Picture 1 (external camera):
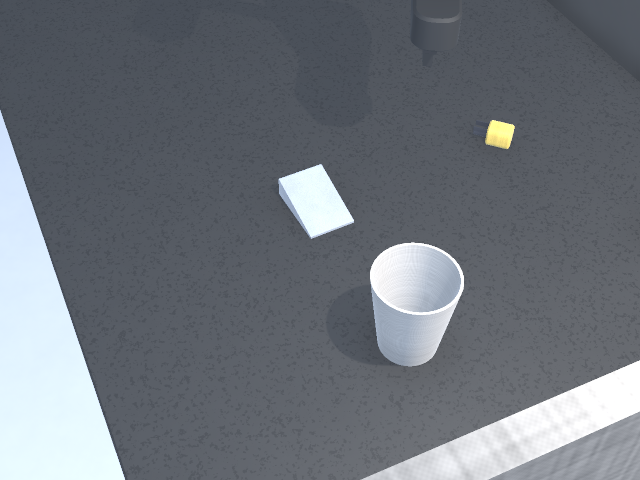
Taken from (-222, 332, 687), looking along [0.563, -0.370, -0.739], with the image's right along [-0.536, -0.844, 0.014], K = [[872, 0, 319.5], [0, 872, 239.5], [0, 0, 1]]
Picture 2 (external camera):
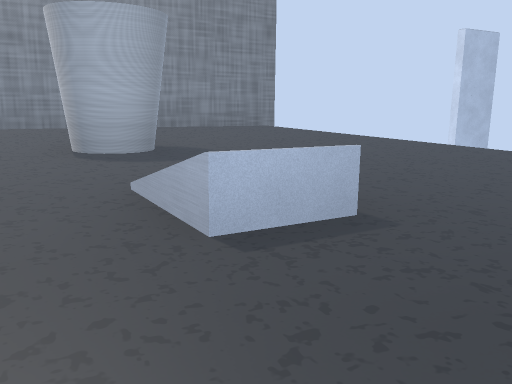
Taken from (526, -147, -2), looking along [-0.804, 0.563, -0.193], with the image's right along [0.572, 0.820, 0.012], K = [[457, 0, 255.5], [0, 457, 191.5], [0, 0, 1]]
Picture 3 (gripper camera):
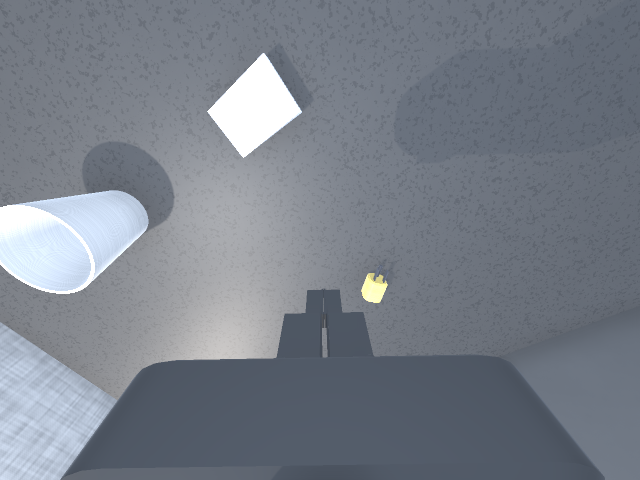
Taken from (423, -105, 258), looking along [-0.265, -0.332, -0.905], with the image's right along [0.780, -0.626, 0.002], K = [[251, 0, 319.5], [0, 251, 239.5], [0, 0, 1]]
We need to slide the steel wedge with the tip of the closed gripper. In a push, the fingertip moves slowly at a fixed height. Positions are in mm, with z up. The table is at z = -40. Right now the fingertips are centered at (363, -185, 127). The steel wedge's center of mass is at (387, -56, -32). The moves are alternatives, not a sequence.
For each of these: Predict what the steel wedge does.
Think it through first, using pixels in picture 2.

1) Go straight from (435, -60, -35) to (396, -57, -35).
Center of mass: (244, 183)
Path: (325, 223) to (255, 197)
The line of the push goes through the center of mass.
That leaves almost no lever to turn it.
Answer: It slides along with almost no turn.

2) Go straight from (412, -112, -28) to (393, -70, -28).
Center of mass: (244, 183)
Path: (114, 203) to (218, 179)
Looking along the push, its line passes 1 mm left of the center of mass.
That leaves almost no lever to turn it.
Answer: It slides along with almost no turn.

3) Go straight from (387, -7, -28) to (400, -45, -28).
Center of mass: (244, 183)
Path: (339, 165) to (289, 177)
Looking along the push, its line passes 15 mm left of the center of mass.
Pushing on the left turns it clockwise.
Answer: It slides, and turns clockwise by about 25° (seen from above).
